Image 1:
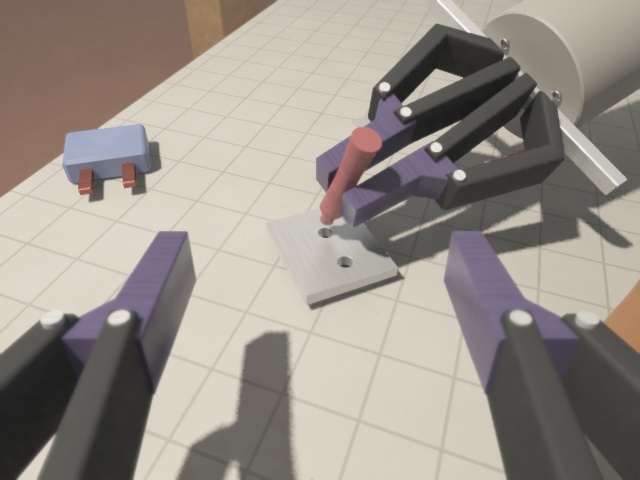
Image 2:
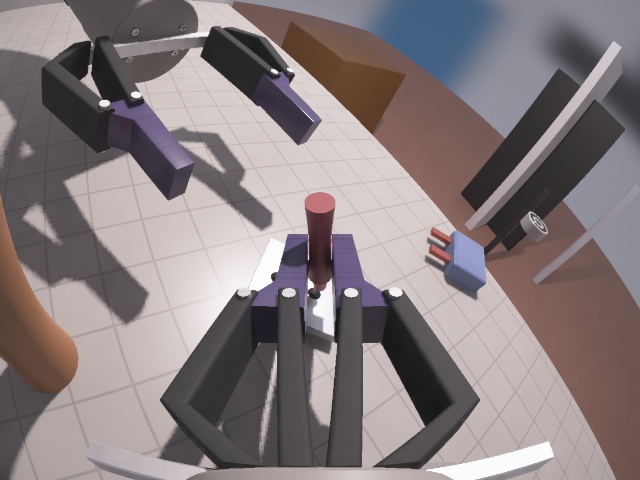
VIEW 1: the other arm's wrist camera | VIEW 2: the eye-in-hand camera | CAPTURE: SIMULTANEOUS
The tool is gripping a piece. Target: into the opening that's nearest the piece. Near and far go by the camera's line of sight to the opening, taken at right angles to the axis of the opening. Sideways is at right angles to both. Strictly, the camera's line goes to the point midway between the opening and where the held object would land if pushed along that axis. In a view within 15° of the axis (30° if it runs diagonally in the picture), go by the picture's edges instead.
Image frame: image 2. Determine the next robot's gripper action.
Tilt the piece's top 19 degrees right and 11 degrees away from the camera, pivoting on its tip. Then slide it straight in.
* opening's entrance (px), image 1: (325, 232)
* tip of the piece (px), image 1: (326, 219)
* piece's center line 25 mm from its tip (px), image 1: (341, 189)
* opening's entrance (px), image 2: (314, 293)
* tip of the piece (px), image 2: (320, 285)
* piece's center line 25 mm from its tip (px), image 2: (320, 255)
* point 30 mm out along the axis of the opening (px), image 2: (337, 261)
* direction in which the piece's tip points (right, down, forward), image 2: [0.00, 0.66, 0.76]
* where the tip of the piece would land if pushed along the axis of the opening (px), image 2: (314, 293)
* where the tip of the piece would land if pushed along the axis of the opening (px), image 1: (326, 232)
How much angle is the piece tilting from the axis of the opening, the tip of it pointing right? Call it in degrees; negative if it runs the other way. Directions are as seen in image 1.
-14
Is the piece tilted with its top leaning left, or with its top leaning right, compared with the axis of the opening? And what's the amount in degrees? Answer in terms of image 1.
14 degrees right
